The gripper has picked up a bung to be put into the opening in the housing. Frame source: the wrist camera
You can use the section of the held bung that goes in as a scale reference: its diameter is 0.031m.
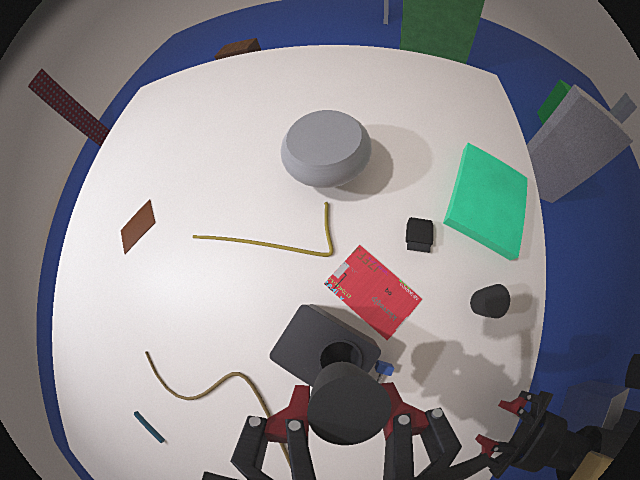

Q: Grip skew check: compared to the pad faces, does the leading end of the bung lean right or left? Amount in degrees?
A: 0 degrees

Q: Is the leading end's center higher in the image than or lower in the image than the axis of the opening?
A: higher

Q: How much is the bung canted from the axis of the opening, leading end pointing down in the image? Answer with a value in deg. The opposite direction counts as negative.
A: 0

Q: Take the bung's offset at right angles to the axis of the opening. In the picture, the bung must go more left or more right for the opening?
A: More left

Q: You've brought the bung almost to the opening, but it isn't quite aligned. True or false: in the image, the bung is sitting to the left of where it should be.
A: False
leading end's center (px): [340, 384]
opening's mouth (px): [339, 360]
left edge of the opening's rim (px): [320, 360]
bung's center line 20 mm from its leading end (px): [345, 399]
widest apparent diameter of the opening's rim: 40 px
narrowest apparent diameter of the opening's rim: 36 px
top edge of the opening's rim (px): [340, 341]
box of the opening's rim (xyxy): [320, 342, 359, 378]
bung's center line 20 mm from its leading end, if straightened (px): [338, 399]
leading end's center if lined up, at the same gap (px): [333, 388]
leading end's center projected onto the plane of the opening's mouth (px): [344, 358]
